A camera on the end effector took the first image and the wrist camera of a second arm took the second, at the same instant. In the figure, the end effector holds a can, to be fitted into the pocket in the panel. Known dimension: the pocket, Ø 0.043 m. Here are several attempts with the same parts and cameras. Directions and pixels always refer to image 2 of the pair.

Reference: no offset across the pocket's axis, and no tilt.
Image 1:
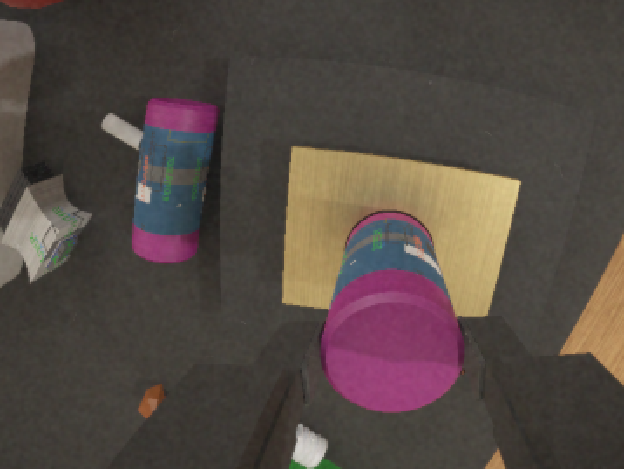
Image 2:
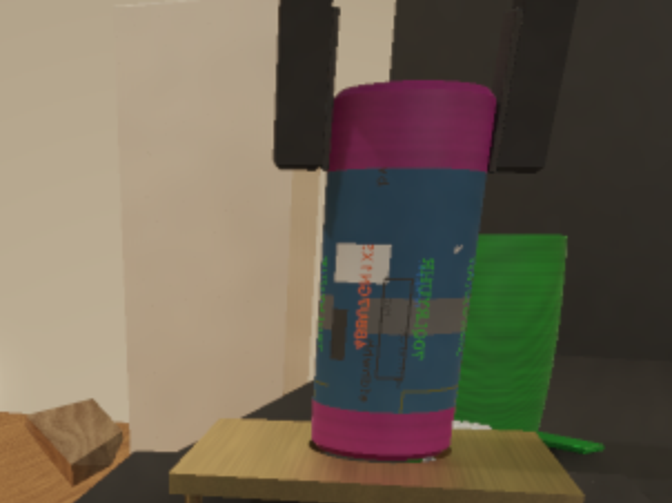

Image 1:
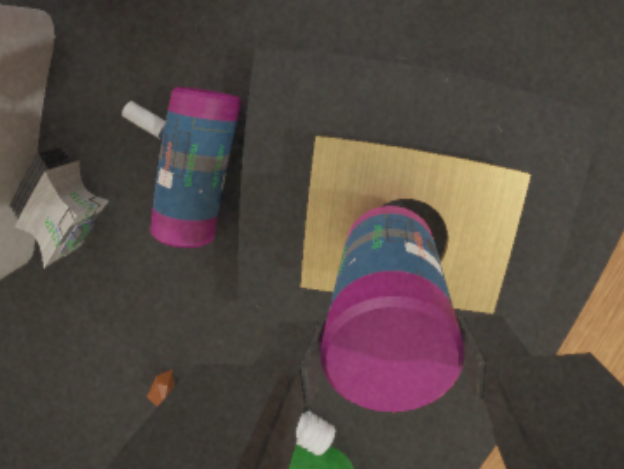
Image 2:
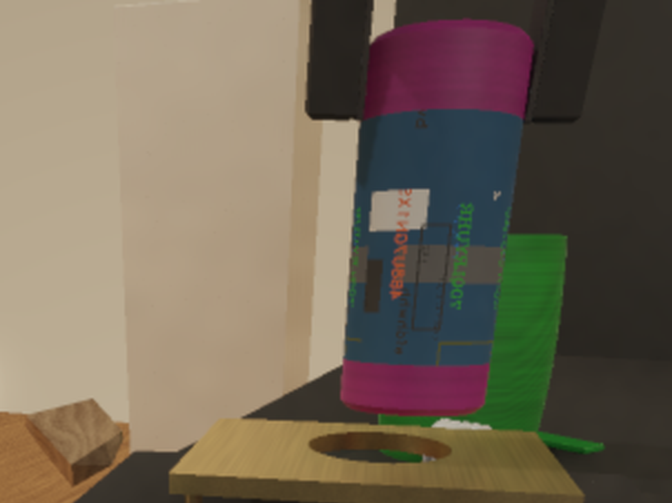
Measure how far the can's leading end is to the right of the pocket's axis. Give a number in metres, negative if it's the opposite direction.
0.0080
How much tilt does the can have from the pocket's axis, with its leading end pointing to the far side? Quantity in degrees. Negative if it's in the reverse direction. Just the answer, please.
-3
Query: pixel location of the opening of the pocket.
(379, 446)
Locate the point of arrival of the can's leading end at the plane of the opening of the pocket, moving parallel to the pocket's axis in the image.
(406, 447)

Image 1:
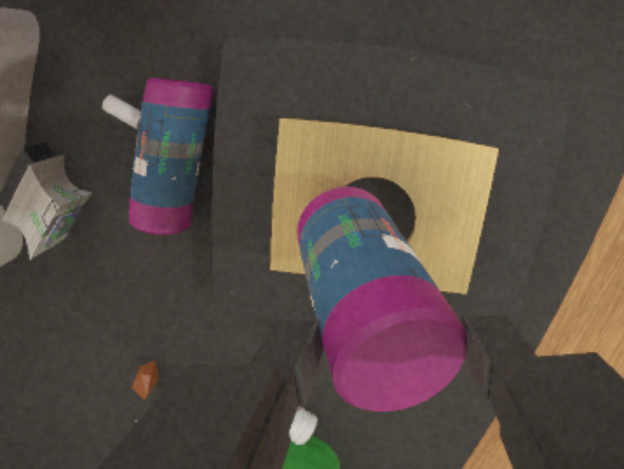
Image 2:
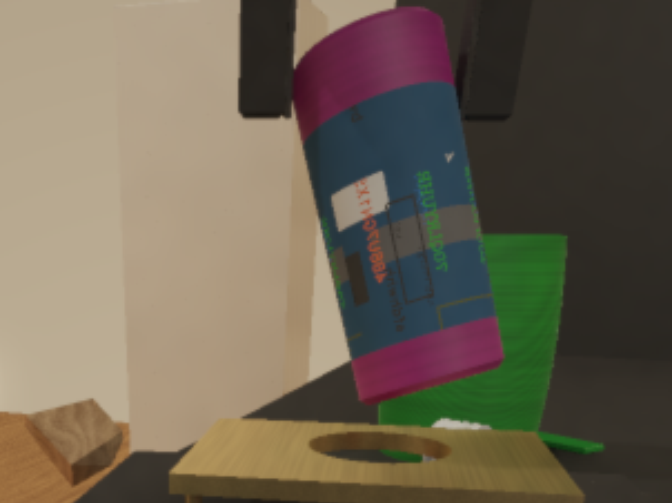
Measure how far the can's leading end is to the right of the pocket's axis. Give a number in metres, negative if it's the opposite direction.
0.0134
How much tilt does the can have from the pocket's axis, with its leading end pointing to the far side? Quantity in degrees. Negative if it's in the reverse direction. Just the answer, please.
-9
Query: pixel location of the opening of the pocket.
(379, 446)
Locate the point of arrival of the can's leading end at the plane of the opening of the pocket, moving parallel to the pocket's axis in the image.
(424, 447)

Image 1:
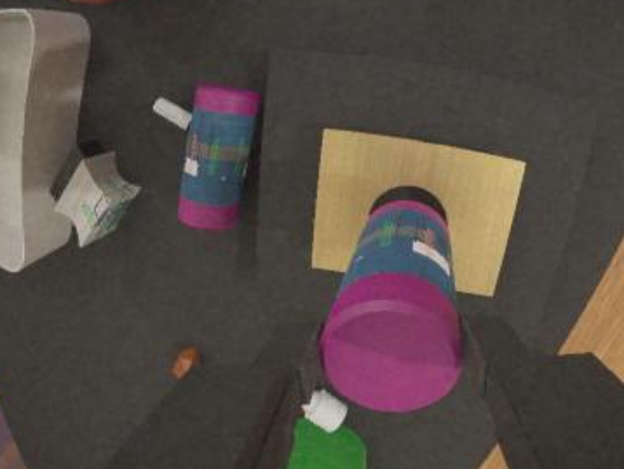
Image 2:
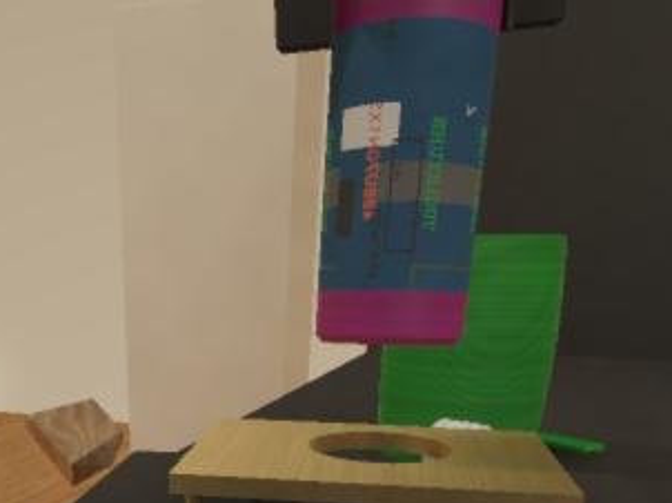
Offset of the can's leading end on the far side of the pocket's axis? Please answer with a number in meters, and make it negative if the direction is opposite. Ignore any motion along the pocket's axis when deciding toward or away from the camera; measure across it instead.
-0.0004
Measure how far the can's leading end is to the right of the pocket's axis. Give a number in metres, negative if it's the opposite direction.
-0.0005
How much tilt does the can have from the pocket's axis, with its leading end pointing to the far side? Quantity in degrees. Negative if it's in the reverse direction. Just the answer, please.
-5
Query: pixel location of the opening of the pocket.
(379, 446)
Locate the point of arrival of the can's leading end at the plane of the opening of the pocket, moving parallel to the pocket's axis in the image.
(377, 446)
